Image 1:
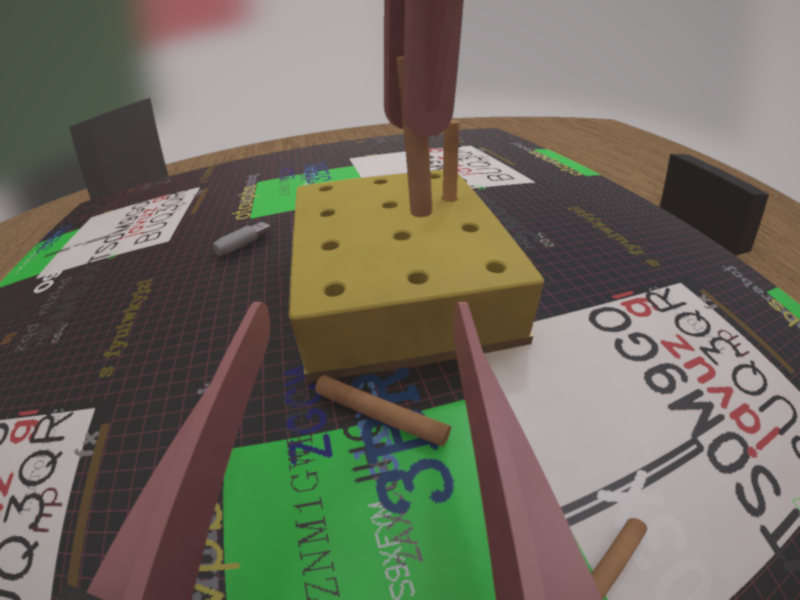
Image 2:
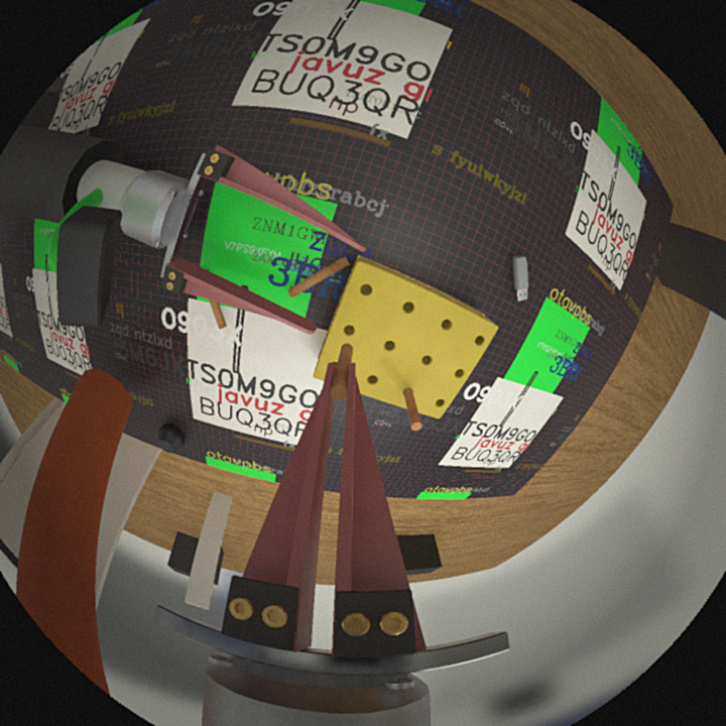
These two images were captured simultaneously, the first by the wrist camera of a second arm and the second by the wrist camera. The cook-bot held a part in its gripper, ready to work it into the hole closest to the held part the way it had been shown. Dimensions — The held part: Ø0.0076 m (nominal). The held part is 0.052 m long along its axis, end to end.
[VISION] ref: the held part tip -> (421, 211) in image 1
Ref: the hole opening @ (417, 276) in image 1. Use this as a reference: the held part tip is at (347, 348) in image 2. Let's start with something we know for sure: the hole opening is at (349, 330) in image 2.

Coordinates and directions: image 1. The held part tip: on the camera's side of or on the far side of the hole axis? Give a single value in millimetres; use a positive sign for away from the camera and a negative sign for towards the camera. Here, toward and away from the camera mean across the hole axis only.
1.1
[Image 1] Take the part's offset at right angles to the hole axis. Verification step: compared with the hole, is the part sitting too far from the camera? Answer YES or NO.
YES
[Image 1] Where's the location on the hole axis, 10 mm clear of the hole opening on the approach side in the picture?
(417, 254)
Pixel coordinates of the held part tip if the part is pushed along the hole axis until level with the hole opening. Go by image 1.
(421, 275)
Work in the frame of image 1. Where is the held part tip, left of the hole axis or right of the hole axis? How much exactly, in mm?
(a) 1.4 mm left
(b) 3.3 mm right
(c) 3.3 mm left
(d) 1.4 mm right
d
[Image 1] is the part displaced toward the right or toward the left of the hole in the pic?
toward the right
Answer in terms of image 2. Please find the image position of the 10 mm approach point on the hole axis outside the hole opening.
(348, 335)
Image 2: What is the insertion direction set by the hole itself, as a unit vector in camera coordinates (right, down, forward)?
[0.00, -0.47, 0.88]
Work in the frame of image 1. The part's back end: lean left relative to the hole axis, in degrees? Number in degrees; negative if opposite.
3
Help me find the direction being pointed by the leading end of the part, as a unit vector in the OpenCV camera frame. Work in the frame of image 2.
[0.01, -0.42, 0.91]
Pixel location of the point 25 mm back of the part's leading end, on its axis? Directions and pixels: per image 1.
(416, 142)
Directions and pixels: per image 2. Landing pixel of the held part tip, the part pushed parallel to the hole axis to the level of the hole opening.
(349, 332)
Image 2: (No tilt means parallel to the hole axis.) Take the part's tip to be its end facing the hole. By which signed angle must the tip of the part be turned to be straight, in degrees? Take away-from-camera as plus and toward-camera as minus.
-4°
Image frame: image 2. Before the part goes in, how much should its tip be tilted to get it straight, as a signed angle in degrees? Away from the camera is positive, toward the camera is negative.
-4°
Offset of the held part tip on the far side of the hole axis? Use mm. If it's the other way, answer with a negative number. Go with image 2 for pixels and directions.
1.8
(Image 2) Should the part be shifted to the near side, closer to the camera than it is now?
Yes
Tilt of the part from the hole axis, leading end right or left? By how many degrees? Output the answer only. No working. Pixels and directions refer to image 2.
Right, 1°
